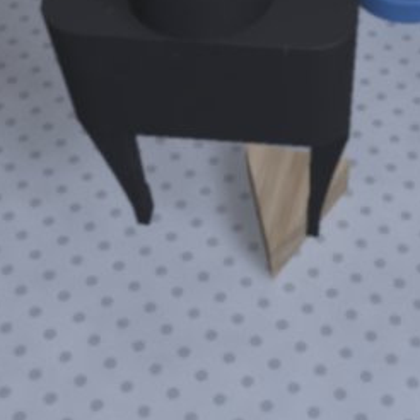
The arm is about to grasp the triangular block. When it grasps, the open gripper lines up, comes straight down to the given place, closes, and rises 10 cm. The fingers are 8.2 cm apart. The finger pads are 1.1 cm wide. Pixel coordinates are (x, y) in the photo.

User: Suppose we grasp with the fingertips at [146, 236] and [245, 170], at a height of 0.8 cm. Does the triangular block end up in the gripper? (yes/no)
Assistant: no
